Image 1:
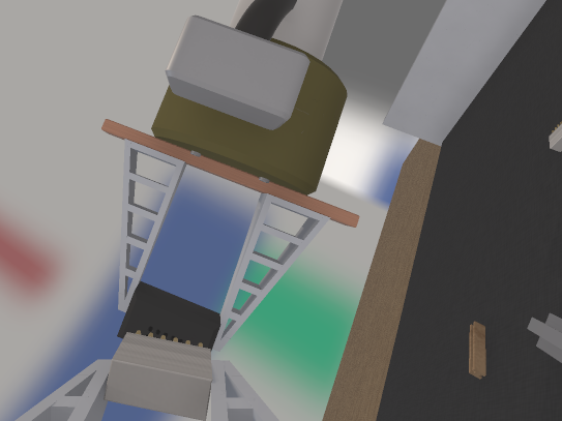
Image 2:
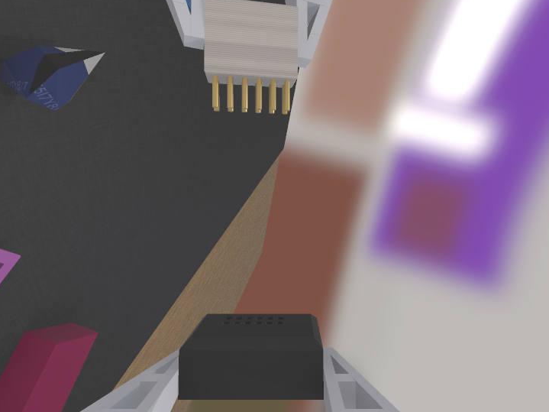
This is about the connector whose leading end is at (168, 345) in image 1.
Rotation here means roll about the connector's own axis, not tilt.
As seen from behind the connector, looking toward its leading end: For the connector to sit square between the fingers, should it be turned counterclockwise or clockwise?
Counterclockwise
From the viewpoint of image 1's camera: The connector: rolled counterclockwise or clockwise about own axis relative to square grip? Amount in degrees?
Clockwise, 10 deg
